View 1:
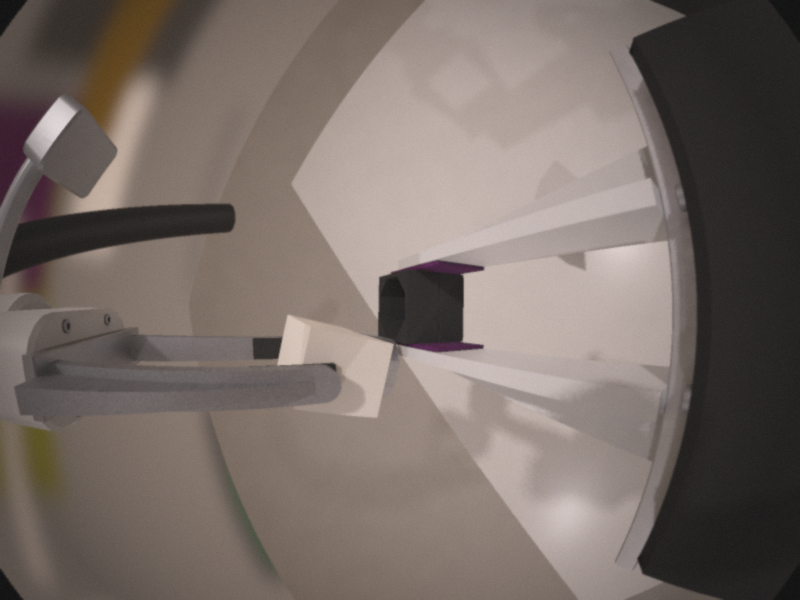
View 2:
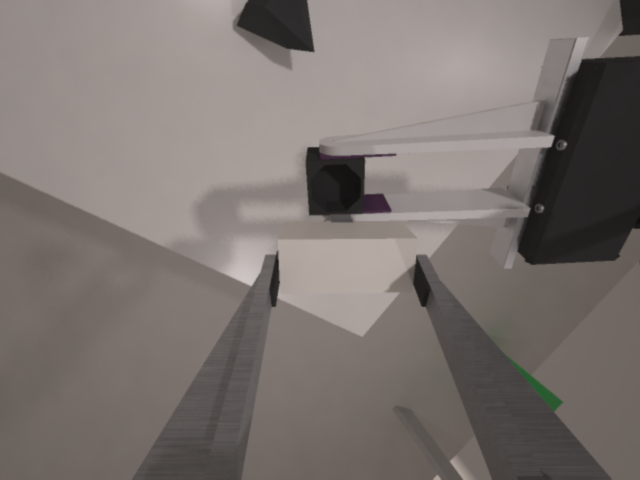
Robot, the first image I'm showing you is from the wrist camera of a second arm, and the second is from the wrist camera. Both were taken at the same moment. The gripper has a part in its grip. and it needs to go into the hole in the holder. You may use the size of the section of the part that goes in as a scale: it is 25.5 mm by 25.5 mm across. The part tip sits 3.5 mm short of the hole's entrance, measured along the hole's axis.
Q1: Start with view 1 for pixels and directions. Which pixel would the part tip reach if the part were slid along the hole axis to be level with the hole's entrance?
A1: (391, 367)

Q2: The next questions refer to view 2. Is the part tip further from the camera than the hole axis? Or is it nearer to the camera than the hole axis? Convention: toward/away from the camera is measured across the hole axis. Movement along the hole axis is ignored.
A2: further

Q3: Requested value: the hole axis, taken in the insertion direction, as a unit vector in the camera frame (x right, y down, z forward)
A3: [0.00, -0.51, 0.86]

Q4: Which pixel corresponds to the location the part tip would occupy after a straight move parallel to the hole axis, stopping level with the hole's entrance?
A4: (338, 233)

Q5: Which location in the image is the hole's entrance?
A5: (335, 189)

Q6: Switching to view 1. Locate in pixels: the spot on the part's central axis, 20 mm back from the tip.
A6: (340, 360)

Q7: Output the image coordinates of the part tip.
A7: (384, 368)

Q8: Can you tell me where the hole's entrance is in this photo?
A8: (391, 307)

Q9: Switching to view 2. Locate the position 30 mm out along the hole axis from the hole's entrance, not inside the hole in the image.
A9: (338, 215)

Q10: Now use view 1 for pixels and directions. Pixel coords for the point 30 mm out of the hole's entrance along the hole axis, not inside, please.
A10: (323, 305)

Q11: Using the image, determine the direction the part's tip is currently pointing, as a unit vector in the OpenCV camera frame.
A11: [0.86, 0.23, 0.46]

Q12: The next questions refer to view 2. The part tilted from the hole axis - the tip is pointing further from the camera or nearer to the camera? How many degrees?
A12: 12 degrees further

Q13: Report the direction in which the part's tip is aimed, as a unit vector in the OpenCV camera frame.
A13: [-0.03, -0.33, 0.94]

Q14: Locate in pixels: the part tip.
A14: (339, 236)

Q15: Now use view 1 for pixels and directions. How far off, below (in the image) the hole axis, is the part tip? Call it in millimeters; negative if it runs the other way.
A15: +26.4

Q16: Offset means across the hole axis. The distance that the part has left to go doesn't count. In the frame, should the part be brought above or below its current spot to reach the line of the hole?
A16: Above
